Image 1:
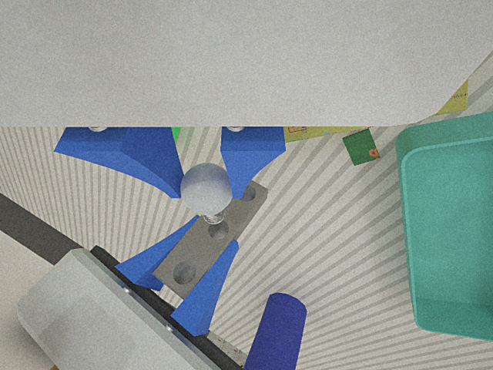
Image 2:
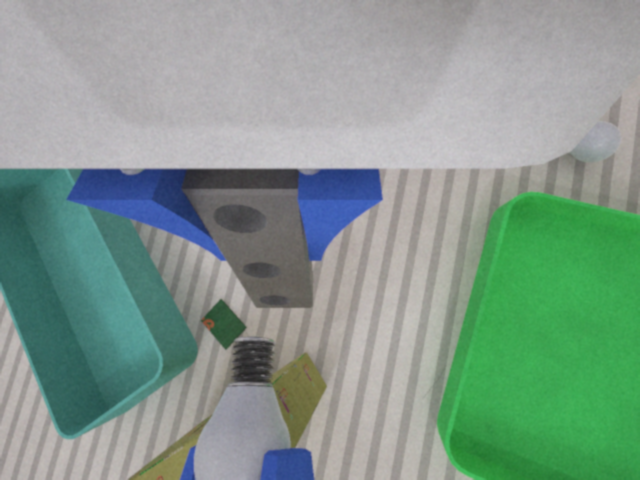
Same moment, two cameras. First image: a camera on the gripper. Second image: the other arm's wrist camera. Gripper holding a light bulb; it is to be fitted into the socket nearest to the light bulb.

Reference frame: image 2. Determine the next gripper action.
It's lined up and straight, so guide it straight in.
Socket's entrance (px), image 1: (218, 229)
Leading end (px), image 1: (214, 214)
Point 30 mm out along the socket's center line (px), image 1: (213, 210)
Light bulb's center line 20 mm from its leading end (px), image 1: (210, 198)
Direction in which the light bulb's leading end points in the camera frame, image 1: [-0.01, 0.54, 0.84]
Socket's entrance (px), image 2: (262, 270)
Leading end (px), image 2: (255, 340)
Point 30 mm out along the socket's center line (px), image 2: (253, 356)
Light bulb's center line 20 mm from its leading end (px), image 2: (248, 410)
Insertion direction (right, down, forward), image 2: [0.00, -0.87, 0.50]
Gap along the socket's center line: 25 mm
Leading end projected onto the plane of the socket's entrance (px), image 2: (262, 270)
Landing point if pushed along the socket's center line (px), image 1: (218, 229)
